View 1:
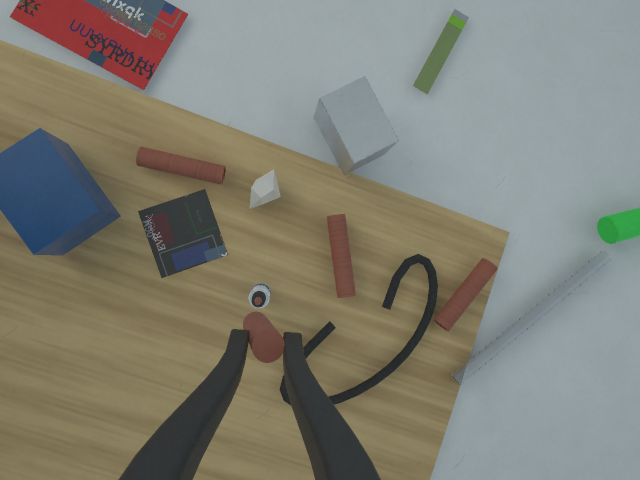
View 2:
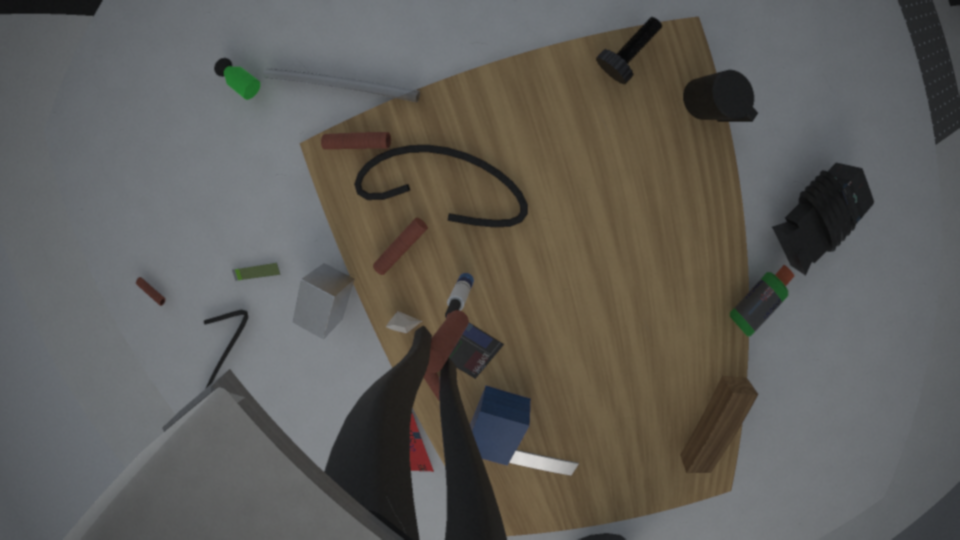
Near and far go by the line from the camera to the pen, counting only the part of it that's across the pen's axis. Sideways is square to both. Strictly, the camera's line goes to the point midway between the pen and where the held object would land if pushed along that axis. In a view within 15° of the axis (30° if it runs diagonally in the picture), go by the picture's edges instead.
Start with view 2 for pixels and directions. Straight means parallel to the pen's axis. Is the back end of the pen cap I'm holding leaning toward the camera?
Yes.
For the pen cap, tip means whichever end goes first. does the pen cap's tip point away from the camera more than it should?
yes
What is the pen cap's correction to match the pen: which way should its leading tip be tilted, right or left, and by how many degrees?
Left, 6 degrees
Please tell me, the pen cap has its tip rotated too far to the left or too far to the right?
Too far to the right.
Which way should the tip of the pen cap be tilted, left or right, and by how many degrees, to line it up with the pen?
Left, 6 degrees
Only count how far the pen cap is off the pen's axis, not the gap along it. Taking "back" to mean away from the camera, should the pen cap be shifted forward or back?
back
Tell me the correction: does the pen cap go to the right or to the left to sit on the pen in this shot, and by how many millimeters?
To the left, 5.3 millimeters
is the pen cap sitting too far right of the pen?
yes
